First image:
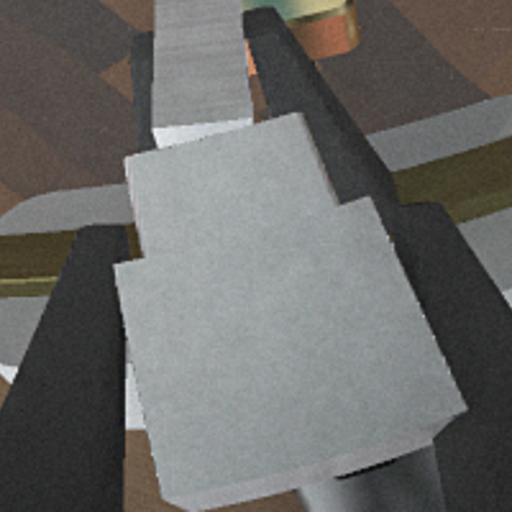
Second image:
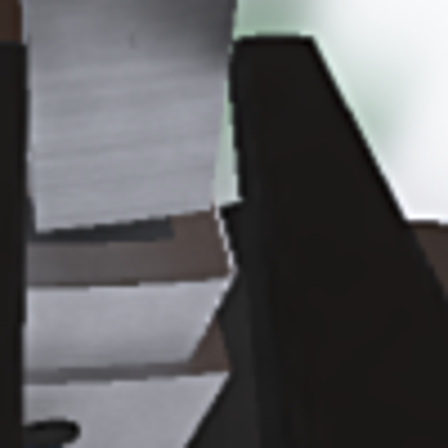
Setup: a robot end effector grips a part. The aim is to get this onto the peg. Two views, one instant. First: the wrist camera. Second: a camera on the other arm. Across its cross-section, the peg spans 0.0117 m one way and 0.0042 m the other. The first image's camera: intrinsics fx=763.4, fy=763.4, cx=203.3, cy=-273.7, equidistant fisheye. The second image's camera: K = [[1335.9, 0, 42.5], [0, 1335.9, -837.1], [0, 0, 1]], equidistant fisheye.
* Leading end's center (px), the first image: (219, 162)
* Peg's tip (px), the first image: (203, 134)
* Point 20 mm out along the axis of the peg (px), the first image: (209, 281)
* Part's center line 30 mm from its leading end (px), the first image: (297, 406)
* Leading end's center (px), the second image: (88, 219)
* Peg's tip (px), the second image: (118, 197)
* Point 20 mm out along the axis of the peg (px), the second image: (112, 313)
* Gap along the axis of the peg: 5.5 mm
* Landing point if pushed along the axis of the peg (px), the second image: (88, 182)
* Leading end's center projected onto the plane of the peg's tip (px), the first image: (217, 124)
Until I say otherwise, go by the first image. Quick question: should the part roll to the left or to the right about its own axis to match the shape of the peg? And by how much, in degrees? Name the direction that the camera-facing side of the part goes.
0°
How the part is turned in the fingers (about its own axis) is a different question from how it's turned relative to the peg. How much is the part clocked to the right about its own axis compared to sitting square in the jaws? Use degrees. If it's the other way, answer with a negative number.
-7
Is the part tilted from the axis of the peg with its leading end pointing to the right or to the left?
Left
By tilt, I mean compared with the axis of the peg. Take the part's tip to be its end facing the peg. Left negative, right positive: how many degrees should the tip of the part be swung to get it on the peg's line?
11°
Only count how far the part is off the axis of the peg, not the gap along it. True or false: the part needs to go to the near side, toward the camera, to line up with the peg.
False
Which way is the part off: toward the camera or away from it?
Toward the camera, 1.8 mm.
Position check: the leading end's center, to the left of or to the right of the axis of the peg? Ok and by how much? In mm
Right, 1.6 mm
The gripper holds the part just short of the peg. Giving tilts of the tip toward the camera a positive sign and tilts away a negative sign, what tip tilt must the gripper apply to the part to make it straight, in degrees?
-2°
